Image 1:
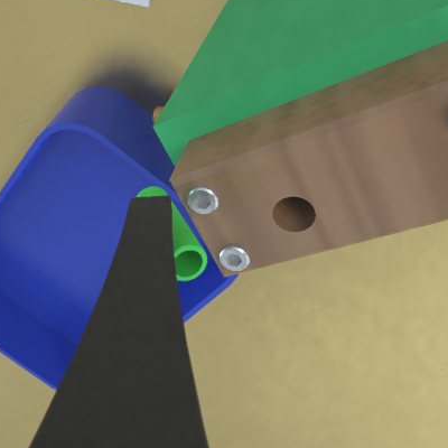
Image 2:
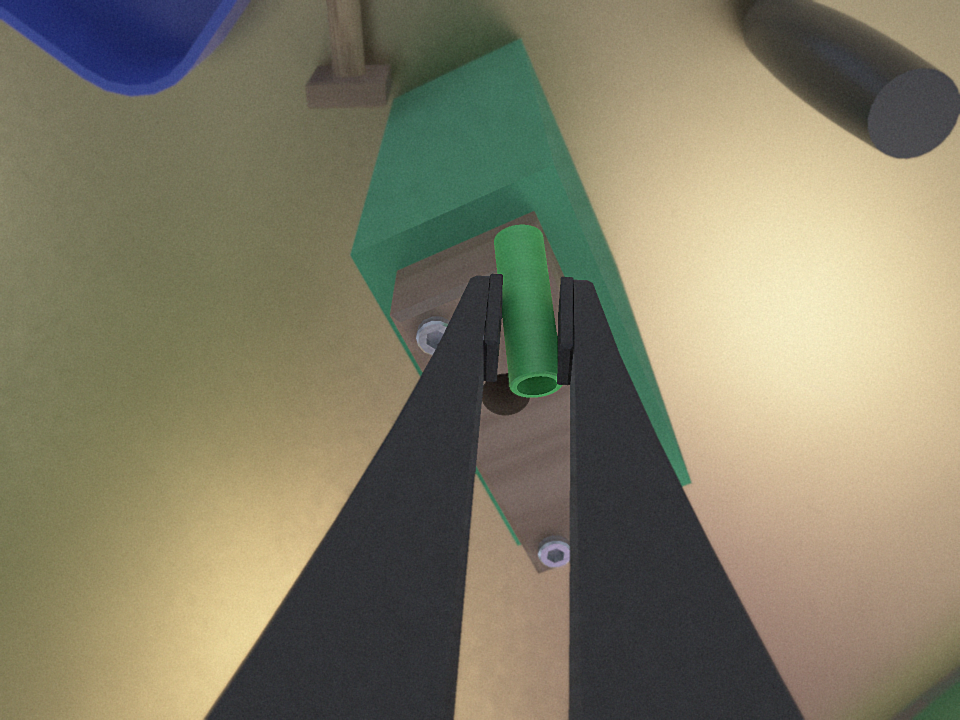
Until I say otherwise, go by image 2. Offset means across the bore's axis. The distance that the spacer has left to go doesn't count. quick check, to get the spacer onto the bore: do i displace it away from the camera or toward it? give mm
away from the camera, 27.6 mm

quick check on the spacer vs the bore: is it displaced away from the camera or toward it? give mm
toward the camera, 27.6 mm

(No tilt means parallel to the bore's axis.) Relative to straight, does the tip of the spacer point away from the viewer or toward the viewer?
toward

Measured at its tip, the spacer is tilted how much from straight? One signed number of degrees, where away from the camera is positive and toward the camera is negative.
-31.2°

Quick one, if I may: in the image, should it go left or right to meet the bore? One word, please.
left

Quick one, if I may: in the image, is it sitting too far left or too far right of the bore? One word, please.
right
